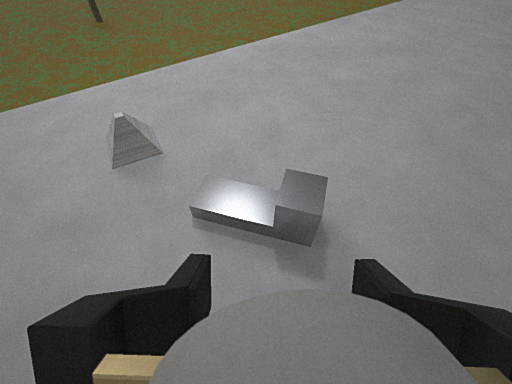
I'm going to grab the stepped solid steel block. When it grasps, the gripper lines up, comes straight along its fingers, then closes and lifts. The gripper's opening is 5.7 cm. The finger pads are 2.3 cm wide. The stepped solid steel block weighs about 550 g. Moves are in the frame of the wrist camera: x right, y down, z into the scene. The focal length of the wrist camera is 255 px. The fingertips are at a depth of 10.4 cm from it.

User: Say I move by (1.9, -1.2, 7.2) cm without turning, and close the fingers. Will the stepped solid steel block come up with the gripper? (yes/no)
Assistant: yes

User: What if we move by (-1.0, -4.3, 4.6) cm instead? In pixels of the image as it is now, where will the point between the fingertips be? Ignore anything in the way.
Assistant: (256, 182)

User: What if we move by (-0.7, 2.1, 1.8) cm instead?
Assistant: (262, 313)

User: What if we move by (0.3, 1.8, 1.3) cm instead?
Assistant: (285, 311)

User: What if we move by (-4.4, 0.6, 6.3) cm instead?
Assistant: (205, 258)

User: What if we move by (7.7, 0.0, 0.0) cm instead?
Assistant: (471, 283)
